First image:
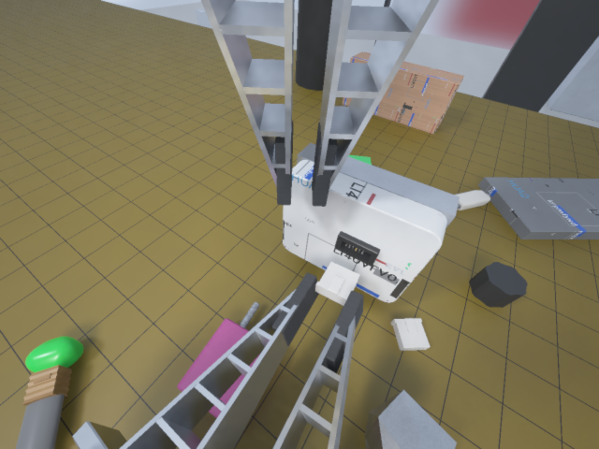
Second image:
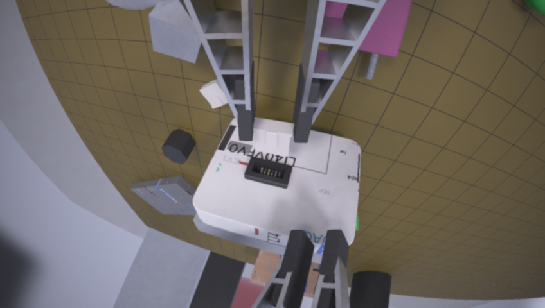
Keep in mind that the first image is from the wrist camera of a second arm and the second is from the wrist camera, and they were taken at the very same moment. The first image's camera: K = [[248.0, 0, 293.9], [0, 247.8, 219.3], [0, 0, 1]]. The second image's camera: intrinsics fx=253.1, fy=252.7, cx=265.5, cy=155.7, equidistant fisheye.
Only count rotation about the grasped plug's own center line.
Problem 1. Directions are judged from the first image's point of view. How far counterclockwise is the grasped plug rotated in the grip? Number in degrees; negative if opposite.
-10

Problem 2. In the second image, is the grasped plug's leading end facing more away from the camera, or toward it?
Away

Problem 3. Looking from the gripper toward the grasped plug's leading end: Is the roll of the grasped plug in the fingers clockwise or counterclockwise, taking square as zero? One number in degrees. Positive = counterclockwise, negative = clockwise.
-10

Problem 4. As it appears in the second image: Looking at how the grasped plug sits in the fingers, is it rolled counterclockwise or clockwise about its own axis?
Clockwise

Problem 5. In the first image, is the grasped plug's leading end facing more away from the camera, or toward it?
Away
